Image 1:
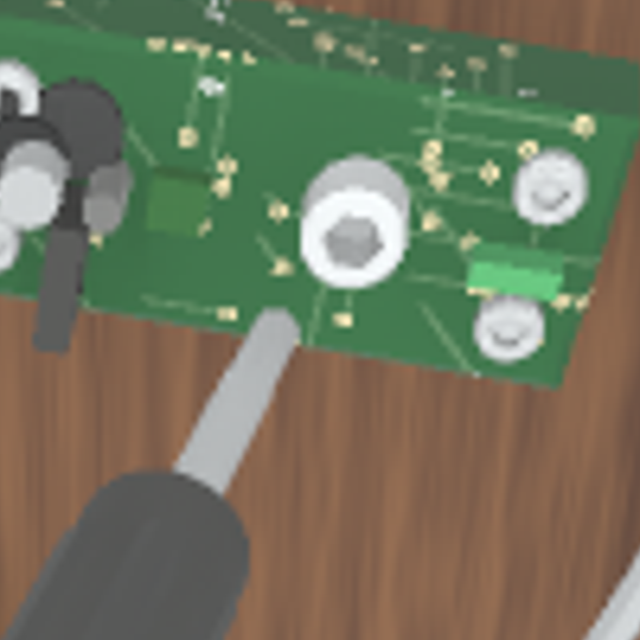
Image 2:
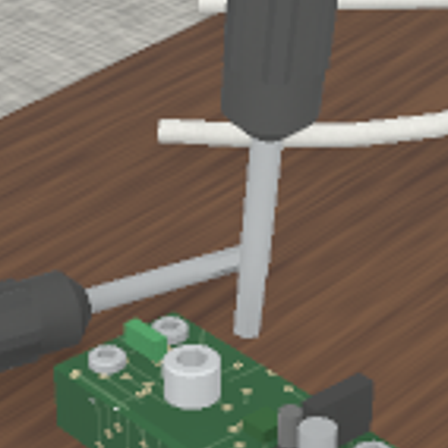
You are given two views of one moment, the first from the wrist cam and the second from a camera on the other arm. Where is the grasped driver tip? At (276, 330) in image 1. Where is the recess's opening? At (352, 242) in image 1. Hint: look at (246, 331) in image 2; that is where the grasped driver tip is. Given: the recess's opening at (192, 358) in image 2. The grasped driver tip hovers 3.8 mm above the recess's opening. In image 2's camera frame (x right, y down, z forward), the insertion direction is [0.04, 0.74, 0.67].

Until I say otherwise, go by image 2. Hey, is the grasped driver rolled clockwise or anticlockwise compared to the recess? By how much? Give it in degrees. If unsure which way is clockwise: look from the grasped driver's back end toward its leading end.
Can't tell exactly from this view: somewhere between 3° anticlockwise and 34° anticlockwise. I'd look again from closer, or from another side.
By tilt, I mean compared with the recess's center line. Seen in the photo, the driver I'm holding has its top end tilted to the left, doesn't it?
No
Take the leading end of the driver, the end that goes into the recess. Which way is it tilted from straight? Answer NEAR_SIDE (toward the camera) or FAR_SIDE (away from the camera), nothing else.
FAR_SIDE
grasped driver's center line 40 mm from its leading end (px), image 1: (142, 589)
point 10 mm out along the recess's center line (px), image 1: (345, 307)
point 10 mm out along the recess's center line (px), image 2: (191, 294)
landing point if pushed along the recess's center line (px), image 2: (246, 355)
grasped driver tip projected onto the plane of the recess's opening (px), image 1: (279, 305)
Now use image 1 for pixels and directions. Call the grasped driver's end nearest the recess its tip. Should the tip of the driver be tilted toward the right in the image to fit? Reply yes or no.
no
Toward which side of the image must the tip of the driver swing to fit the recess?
Left
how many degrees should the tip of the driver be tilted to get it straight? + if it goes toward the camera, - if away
+4°
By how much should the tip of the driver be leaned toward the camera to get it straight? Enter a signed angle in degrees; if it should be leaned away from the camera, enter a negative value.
4°
